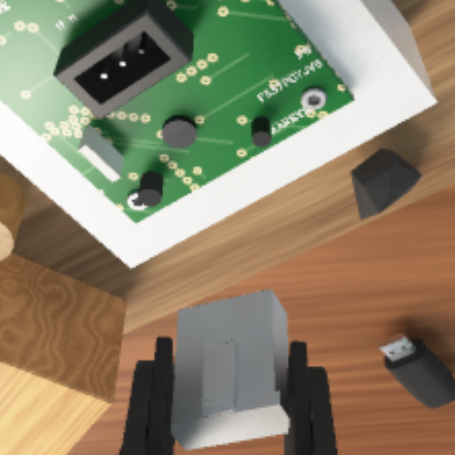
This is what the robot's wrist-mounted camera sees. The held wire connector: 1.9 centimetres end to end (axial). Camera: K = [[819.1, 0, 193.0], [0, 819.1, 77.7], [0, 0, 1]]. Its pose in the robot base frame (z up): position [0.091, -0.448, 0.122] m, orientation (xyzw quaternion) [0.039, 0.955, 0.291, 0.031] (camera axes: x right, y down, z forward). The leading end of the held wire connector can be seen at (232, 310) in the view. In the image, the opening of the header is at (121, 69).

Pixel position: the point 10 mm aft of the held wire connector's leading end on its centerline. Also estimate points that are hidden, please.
(231, 367)
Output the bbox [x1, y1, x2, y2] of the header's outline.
[73, 30, 171, 105]
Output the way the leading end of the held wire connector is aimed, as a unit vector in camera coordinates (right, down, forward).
[0.05, -0.62, 0.79]
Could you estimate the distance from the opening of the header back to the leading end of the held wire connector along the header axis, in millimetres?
28.3 mm
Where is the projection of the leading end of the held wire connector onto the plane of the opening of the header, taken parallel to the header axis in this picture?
(232, 189)
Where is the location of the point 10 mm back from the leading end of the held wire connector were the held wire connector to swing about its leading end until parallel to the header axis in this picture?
(232, 364)
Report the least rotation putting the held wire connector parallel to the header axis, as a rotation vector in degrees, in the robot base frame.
[4, -1, 0]
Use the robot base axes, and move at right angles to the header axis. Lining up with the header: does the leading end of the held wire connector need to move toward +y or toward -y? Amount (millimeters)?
-y, 28.1 mm
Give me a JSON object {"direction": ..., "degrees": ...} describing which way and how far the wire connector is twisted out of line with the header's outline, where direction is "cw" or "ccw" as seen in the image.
{"direction": "cw", "degrees": 15}
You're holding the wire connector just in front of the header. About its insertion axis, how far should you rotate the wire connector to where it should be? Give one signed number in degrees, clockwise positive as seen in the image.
-15°
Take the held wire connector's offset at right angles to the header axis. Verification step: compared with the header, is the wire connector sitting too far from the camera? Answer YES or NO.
YES
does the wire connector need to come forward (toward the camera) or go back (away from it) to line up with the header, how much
forward, 24.9 mm
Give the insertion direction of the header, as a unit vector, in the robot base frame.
[0.00, 0.00, -1.00]
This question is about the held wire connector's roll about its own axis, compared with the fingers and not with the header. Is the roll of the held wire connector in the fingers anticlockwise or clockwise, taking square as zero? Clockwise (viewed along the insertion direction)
anticlockwise
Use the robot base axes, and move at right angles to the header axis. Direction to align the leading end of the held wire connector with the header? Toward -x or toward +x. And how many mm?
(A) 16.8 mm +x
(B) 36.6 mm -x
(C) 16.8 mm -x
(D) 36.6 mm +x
A
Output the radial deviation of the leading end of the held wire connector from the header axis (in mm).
32.7 mm
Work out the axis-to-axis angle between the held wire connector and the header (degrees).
4 deg
